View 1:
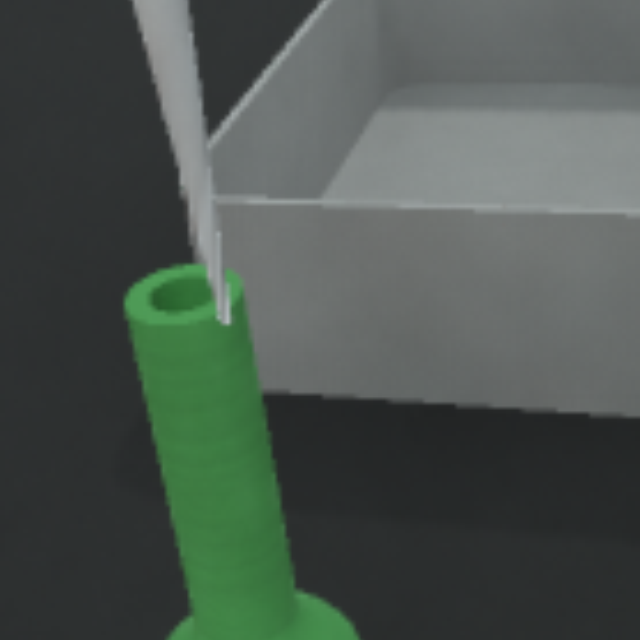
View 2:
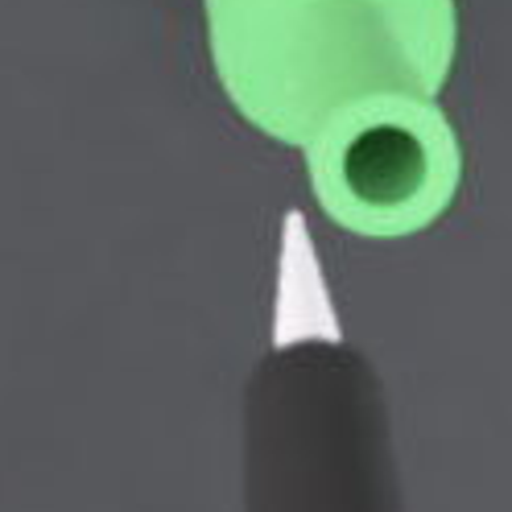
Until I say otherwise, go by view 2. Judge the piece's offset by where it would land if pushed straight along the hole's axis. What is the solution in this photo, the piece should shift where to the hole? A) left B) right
B

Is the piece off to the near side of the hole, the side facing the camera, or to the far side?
far

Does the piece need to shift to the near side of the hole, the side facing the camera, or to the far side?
near

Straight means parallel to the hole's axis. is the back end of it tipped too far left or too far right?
left
